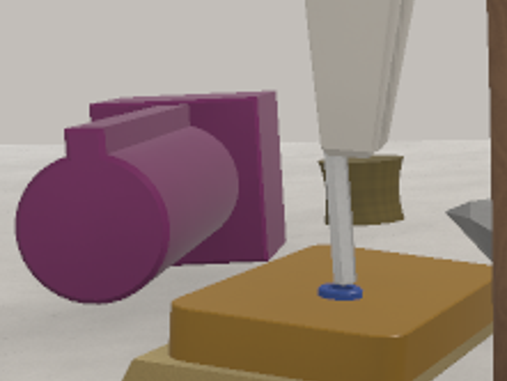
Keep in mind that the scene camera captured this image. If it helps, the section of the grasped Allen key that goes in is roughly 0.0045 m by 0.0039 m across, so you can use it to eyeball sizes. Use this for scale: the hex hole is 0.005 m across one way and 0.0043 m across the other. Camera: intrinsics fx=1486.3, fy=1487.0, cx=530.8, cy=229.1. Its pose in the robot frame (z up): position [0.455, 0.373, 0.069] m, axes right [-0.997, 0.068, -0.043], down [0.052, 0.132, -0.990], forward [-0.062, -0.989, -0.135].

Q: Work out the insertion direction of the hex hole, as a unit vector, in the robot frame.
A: [0.12, -0.04, -0.99]
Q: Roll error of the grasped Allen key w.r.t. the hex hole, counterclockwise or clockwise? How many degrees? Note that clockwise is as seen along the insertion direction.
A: Unclear from this view: somewhere between 4.0° counterclockwise and 48.0° counterclockwise. A closer look or another angle would help.
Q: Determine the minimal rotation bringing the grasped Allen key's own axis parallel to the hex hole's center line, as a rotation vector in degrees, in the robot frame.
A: [-1, -8, 0]
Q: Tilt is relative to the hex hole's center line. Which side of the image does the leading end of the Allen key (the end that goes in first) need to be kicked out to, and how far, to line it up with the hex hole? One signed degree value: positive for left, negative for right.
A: 7.8°
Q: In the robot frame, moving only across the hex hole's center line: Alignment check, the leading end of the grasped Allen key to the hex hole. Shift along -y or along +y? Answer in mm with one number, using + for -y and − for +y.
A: -2.0
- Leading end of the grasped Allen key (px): [345, 283]
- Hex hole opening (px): [340, 287]
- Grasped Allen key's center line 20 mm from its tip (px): [337, 178]
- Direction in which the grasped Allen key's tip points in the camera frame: [0.06, 0.99, 0.15]
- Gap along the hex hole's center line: 0.4 mm
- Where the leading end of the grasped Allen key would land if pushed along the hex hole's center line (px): [345, 285]
